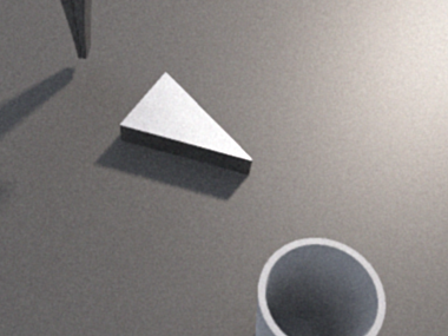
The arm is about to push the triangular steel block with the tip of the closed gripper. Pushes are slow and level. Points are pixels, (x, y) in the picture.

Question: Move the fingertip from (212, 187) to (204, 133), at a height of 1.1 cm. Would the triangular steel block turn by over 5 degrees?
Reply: Yes
